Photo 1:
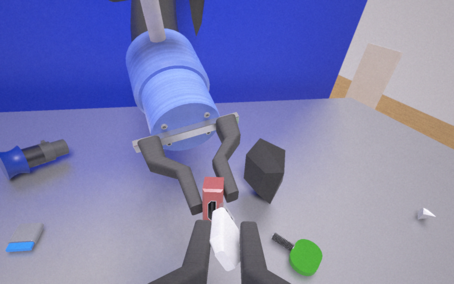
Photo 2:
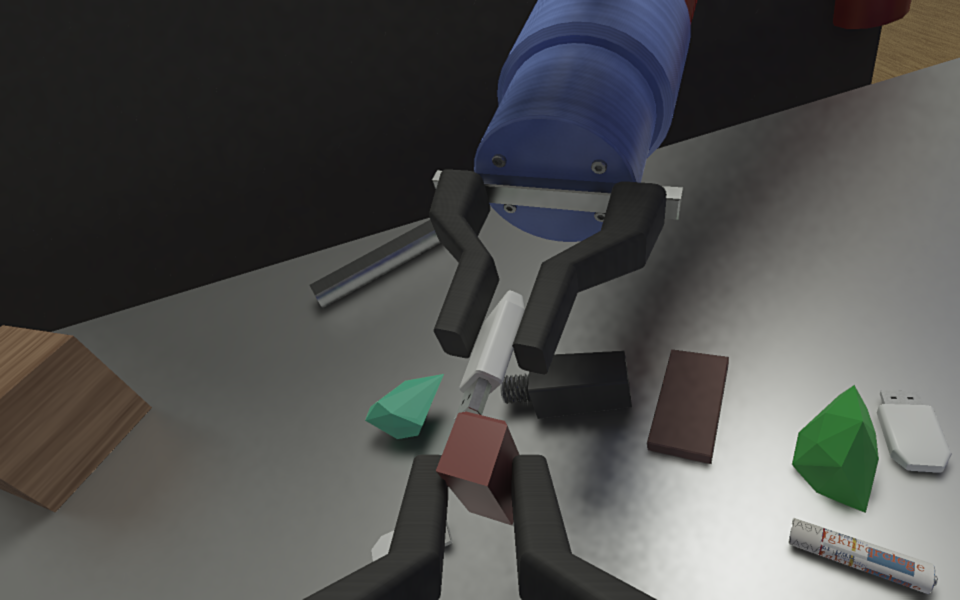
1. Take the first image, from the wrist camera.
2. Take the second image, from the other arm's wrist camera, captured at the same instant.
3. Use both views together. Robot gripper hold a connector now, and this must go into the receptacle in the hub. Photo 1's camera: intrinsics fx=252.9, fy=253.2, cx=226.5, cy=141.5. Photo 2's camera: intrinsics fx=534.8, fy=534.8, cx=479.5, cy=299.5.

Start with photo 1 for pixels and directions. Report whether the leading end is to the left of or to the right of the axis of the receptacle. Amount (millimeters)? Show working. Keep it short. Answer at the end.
Leading end at (226, 211), receptacle at (211, 210)
Gap along the axis ≈ 2.9 mm
Pushed straight in, it lands at (226, 208)
Its miss has a component of 14.0 px to the right
Scale that way ≈ 1.62 px/mm
Offset = 14.0 / 1.62 = 8.6 mm
So: right, 8.6 mm
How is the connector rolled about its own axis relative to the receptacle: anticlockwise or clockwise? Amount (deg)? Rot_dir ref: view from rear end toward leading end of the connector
anticlockwise, 31°
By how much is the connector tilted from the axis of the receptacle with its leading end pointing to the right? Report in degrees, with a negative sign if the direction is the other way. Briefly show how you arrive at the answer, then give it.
Leading end at (226, 211)
30 mm back along its center line: (225, 248)
If it were straight, that would be at (224, 249)
The difference has a component of 0.4 px to the right
At about 2.02 px/mm, that's 0.4 / 2.02 = 0.2 mm
Its rear end leans asin(0.2 / 30) = 0° that way
So: 0
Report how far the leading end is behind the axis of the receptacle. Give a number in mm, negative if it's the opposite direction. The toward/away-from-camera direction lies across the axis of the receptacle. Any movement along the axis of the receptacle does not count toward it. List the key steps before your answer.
Photo 1: leading end at (226, 211), receptacle at (211, 210)
Photo 2: leading end at (468, 417), receptacle at (497, 438)
Let g be the gap along the axis, d the offset away from photo 1's camera, and s the offset to the right in photo 1
s ≈ 8.7 mm
In photo 1 it looks -0.4 mm out along the axis: 0.6 g + 0.8 d - 0.04 s = -0.4
In photo 2 it looks 2.6 mm out along the axis: 0.95 g - 0.29 d - 0.1 s = 2.6
Solving: g = 3.0 mm, d = -2.3 mm
So: -2.3
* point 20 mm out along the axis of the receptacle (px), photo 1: (209, 233)
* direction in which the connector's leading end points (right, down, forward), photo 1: [0.01, -0.35, 0.94]
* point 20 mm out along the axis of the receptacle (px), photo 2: (519, 371)
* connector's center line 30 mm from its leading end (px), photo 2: (501, 323)
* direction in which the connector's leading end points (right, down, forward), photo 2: [-0.32, 0.81, -0.50]
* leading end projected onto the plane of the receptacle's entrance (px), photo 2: (464, 427)
